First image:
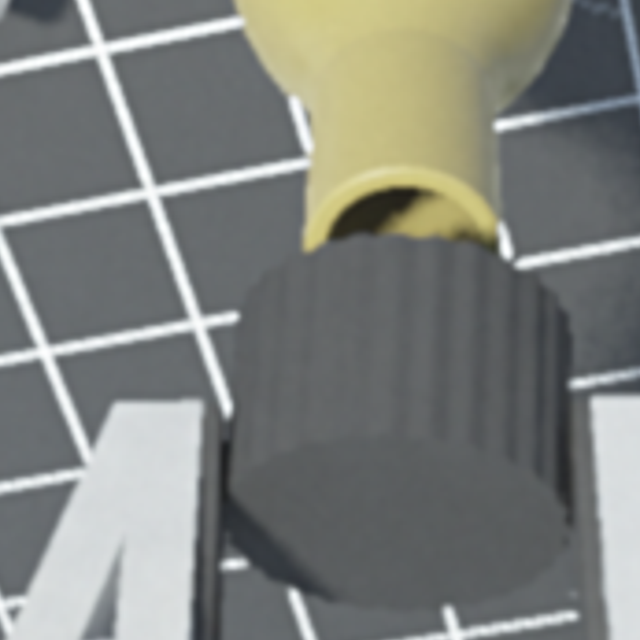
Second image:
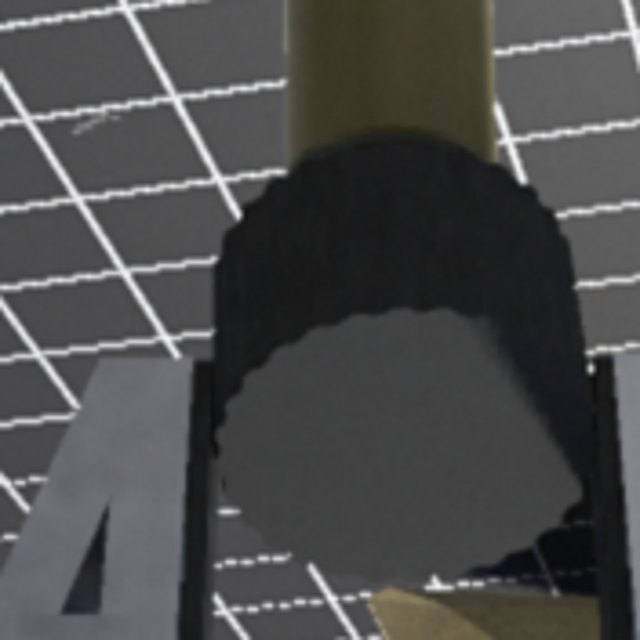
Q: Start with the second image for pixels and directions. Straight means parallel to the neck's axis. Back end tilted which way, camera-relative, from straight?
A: Toward the camera.

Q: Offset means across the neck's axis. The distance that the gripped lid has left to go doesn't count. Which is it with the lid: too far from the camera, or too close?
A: Too close to the camera, 0.9 mm.

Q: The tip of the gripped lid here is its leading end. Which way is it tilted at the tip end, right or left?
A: left

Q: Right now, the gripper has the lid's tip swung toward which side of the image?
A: Left
